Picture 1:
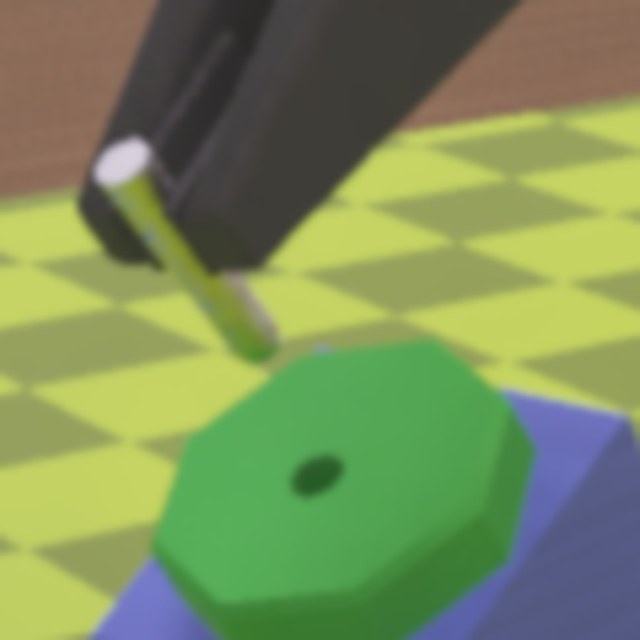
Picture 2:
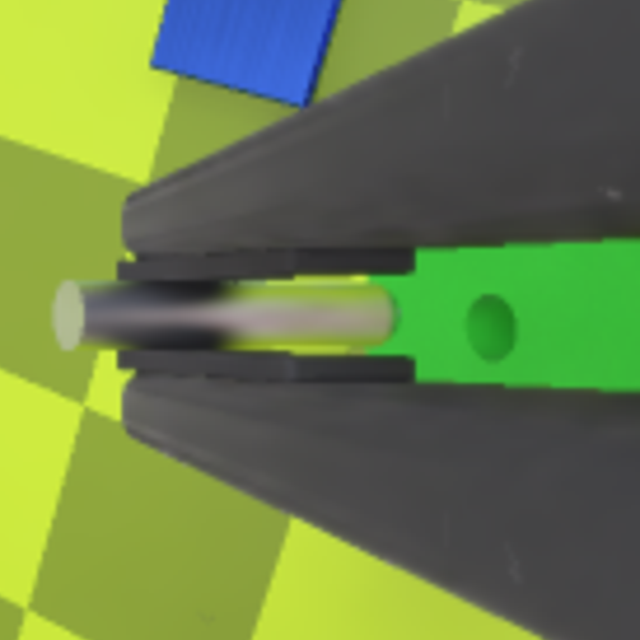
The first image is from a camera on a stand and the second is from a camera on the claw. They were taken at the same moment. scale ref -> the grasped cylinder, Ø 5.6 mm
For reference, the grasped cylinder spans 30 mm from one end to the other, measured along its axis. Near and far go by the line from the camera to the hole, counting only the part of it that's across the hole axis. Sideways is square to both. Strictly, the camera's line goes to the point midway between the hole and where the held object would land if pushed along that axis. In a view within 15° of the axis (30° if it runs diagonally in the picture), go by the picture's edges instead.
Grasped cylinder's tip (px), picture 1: [266, 354]
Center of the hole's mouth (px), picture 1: [316, 476]
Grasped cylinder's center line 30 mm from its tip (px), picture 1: [124, 165]
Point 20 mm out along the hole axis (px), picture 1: [242, 348]
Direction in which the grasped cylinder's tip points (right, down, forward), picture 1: [0.35, 0.66, 0.66]
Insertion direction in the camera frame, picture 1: [0.27, 0.71, 0.65]
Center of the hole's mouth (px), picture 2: [490, 328]
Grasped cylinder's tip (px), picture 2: [393, 315]
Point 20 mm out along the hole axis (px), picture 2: [313, 343]
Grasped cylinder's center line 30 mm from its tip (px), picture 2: [73, 315]
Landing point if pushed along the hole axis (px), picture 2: [523, 305]
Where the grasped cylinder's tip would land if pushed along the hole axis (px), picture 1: [319, 446]
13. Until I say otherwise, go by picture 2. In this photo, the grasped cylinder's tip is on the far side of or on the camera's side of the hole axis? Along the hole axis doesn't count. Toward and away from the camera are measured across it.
Camera's side
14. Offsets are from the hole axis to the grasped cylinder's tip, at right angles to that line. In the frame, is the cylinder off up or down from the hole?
up
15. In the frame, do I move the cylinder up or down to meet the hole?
down
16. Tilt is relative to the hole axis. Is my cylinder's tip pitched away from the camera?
No.
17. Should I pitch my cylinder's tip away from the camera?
Yes.
